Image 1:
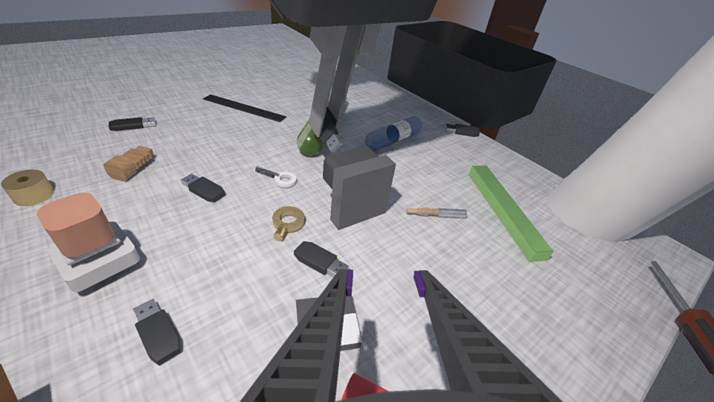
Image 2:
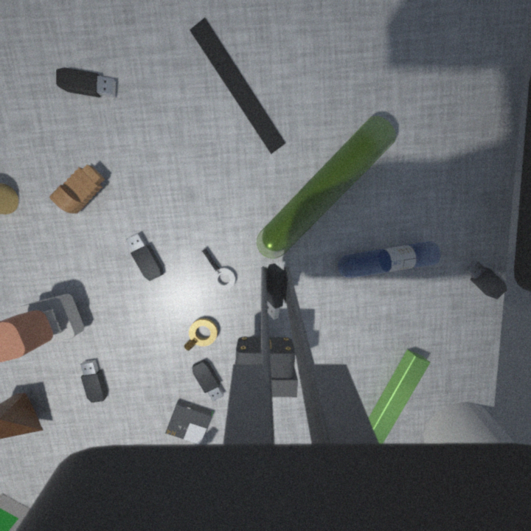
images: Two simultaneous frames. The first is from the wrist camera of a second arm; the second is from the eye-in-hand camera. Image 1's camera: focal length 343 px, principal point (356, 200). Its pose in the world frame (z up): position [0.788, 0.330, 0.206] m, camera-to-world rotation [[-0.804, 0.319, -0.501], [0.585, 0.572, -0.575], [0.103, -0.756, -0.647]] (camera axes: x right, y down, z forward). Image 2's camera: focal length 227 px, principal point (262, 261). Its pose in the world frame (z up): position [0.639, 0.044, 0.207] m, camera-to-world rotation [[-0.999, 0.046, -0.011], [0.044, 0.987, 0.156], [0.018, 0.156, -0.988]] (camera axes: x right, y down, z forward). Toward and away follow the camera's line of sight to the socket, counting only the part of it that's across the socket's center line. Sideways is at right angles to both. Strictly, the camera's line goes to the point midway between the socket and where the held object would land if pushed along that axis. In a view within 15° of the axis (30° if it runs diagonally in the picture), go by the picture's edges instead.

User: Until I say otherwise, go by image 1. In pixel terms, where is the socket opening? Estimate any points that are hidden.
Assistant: (347, 163)
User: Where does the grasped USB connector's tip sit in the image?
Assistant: (336, 148)
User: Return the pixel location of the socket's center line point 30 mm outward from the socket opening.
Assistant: (331, 146)
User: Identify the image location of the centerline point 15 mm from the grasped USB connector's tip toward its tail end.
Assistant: (329, 135)
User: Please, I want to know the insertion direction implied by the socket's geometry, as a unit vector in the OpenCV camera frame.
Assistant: [0.53, 0.59, -0.61]
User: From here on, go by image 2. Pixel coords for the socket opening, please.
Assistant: (267, 343)
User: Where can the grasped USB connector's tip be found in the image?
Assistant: (271, 314)
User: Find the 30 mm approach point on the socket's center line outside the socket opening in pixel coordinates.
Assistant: (268, 308)
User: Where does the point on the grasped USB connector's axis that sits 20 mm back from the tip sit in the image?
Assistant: (273, 293)
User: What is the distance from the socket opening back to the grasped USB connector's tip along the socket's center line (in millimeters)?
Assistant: 24.9
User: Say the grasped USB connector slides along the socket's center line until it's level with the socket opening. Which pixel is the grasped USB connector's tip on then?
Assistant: (270, 344)
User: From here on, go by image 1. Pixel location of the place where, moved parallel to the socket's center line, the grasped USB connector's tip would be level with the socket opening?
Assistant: (350, 162)
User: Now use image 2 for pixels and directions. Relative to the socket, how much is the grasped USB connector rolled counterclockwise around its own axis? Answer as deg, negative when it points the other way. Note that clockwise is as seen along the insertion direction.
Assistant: 29.8
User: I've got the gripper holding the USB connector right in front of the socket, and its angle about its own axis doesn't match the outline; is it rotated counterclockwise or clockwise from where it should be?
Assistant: It's rotated 29.8° counterclockwise from where it should be.
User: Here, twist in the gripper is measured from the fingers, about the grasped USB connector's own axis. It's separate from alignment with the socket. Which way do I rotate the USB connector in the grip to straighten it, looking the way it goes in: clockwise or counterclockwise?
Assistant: clockwise
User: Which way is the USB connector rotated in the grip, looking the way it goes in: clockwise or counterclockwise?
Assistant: counterclockwise
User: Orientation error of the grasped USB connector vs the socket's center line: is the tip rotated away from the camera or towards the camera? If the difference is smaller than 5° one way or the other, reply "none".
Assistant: Away
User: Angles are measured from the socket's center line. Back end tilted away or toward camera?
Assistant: toward
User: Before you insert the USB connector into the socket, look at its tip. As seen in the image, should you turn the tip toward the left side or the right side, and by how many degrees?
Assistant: The right side, 2.4 degrees
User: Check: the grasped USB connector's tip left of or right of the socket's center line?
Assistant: Right
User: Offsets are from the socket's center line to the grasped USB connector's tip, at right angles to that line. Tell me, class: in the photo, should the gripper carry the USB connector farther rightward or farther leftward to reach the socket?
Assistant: It should carry it farther leftward.
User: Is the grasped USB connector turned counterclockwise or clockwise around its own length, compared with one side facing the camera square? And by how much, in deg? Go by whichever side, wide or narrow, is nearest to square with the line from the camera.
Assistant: Unclear from this view: probably between 31.0° counterclockwise and 62.0° counterclockwise. A closer look or another angle would help.
